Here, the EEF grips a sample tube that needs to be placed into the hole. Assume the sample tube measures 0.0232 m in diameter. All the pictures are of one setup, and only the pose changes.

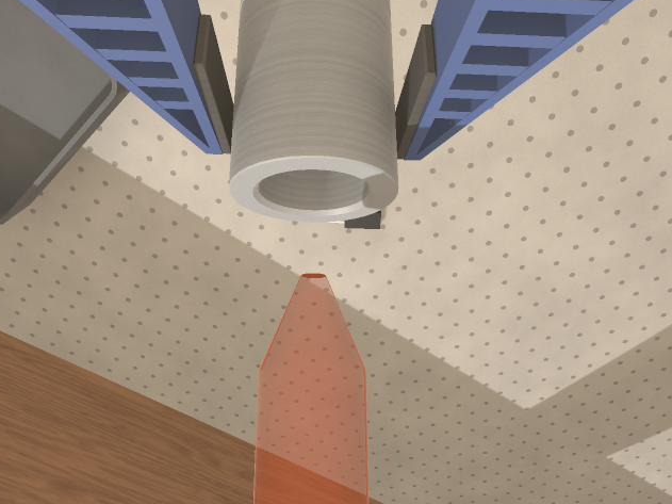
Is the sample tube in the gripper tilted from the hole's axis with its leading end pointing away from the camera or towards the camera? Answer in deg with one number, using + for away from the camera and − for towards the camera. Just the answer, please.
0

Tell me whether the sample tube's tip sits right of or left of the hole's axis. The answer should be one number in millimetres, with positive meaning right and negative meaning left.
0.0

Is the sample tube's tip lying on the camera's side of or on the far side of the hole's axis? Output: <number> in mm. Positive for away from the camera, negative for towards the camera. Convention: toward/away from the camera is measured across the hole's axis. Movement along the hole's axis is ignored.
0.0
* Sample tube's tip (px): [313, 275]

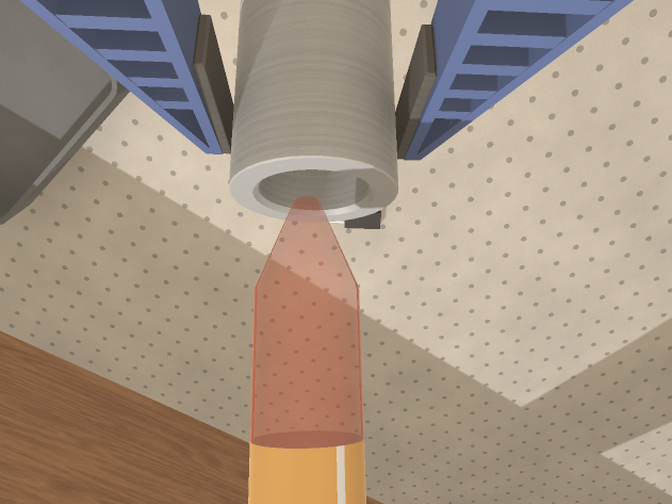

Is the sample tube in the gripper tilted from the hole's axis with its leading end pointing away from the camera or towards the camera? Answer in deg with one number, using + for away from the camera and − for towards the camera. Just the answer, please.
-1

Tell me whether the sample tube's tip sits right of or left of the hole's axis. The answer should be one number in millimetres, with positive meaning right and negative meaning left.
-1.7

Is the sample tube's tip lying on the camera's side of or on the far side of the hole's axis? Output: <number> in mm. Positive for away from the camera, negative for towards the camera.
-2.2
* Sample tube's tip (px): [306, 201]
